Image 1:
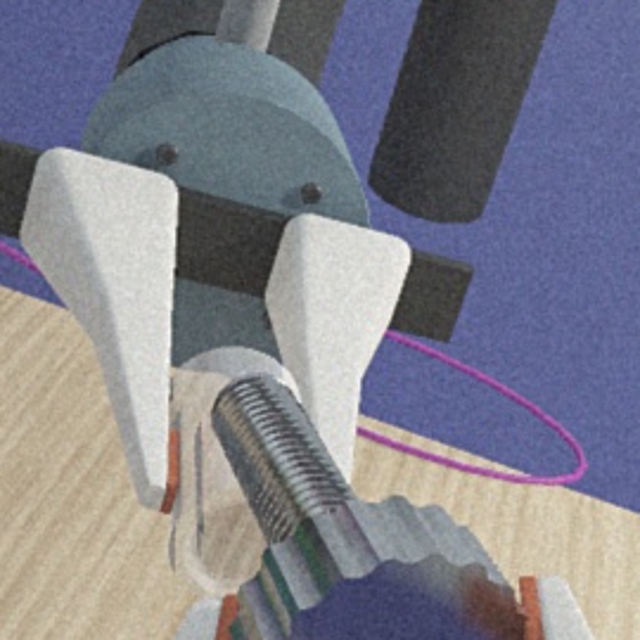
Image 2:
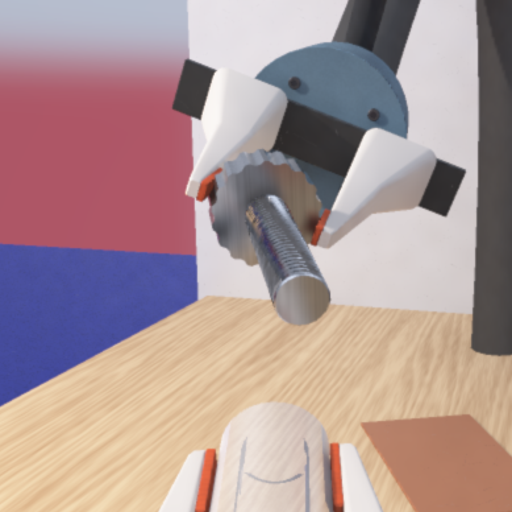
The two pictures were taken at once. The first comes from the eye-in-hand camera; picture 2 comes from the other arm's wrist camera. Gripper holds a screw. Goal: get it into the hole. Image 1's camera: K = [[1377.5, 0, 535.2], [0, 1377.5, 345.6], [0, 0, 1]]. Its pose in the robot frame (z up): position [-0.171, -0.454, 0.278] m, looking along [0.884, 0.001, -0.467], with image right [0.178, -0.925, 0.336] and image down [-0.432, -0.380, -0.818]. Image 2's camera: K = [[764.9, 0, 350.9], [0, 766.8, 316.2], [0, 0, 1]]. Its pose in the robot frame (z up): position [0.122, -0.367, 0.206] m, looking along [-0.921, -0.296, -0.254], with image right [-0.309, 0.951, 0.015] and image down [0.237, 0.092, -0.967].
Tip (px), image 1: (252, 410)
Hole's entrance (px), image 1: (242, 549)
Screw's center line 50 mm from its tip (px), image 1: (361, 610)
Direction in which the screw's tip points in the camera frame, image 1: [-0.40, -0.39, 0.83]
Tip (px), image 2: (302, 300)
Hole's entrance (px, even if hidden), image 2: (275, 447)
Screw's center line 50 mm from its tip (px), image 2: (268, 217)
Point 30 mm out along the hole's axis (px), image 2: (278, 376)
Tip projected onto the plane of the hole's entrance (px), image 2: (302, 321)
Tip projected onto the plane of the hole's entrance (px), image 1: (249, 378)
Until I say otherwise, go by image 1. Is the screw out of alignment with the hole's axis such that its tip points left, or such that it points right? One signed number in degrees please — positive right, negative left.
-10
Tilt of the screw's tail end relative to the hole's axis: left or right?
Right
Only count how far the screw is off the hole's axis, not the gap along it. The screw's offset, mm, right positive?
3.2 mm
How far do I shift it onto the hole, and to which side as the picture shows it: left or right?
3.2 mm to the left
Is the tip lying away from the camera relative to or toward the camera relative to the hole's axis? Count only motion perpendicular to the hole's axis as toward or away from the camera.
Toward
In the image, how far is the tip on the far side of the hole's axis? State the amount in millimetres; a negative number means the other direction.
-28.2
